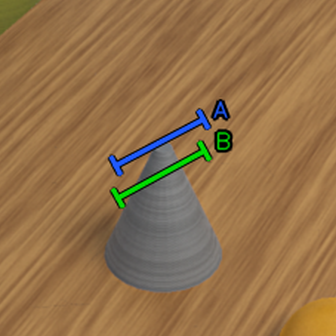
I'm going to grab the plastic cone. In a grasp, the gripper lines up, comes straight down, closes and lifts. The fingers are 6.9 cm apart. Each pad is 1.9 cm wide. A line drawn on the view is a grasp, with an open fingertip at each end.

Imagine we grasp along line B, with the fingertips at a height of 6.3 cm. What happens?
It's held firmly, and lifts cleanly.
